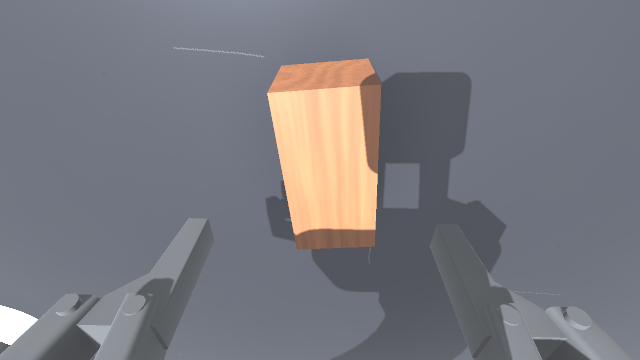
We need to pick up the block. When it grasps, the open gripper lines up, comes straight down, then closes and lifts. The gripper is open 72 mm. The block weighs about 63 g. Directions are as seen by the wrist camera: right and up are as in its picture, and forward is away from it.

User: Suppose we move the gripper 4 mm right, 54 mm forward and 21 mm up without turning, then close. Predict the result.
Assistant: It's held firmly, and lifts cleanly.

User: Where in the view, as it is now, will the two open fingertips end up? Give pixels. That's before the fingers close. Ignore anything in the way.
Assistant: (259, 171) and (399, 174)

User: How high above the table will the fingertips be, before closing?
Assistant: 8 mm

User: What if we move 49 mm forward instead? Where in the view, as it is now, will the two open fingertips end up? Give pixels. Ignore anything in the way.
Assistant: (248, 213) and (393, 216)

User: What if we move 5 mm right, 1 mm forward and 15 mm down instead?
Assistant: (227, 274) and (447, 279)
